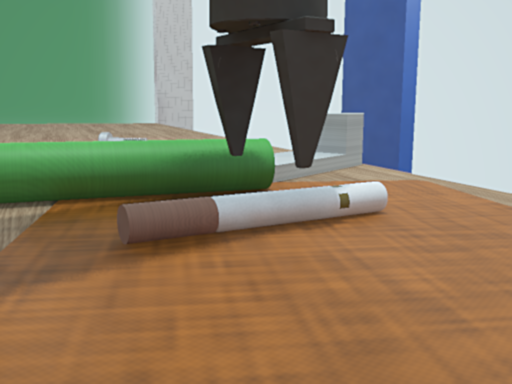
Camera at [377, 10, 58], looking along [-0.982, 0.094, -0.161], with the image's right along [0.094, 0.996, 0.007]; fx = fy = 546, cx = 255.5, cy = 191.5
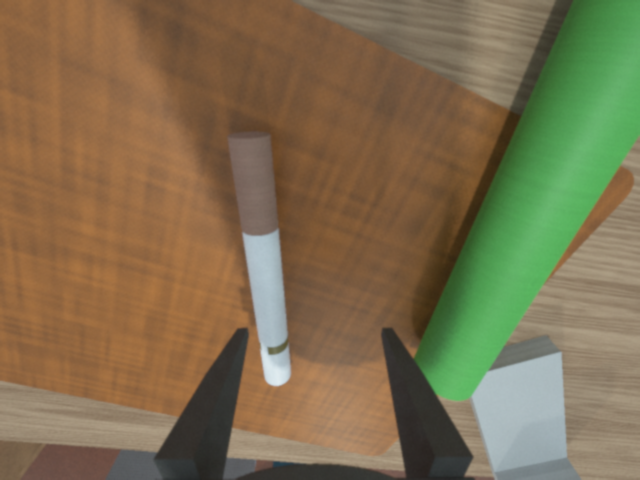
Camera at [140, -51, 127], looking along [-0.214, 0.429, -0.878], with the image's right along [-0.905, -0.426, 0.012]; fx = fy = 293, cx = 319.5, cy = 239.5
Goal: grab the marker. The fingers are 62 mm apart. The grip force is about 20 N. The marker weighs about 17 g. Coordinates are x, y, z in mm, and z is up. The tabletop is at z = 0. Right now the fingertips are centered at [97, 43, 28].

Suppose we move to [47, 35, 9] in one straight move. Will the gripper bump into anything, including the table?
Yes
